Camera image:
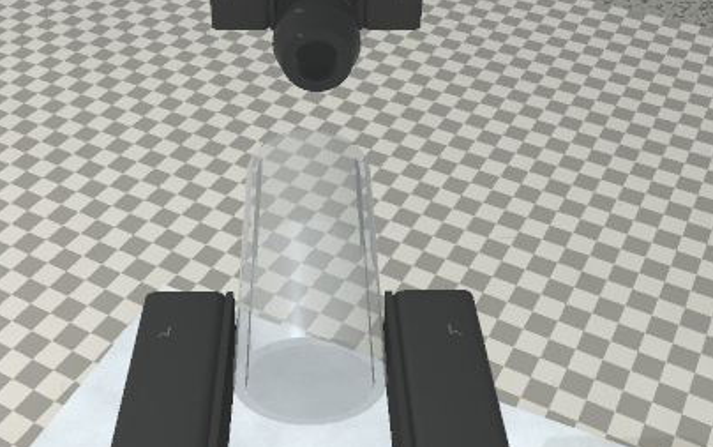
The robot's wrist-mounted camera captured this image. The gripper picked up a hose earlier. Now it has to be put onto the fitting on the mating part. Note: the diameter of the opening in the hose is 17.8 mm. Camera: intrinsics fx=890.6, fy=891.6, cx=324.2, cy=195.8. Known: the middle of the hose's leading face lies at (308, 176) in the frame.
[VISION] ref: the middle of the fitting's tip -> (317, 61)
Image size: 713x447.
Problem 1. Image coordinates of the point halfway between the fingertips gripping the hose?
(309, 319)

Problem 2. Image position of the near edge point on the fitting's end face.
(316, 28)

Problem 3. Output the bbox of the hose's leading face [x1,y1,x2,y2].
[246, 128, 370, 219]

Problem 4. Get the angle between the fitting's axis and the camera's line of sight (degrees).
29.8 deg

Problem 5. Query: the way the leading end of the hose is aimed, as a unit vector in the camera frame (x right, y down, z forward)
[-0.02, -0.70, 0.72]

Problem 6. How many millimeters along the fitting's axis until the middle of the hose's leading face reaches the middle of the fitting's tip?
26.1 mm

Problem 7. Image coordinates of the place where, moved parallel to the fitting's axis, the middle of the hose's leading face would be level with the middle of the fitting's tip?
(308, 94)

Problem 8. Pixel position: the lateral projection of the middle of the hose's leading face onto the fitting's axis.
(318, 140)

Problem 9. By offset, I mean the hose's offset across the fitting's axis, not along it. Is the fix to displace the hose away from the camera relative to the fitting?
No

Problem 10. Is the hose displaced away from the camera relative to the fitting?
Yes

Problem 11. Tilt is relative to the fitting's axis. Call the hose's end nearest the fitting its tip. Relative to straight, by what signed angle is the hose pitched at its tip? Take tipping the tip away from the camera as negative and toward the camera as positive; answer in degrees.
+5.8°

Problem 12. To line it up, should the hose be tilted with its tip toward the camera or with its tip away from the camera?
Tilt it 5.8° with its tip away from the camera.

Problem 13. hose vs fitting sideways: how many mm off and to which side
1.8 mm, left

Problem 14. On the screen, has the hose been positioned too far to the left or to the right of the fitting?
It has been positioned too far to the left.

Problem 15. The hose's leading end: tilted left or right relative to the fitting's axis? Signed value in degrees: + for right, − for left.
0.0

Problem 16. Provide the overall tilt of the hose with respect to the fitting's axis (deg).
5.8 deg
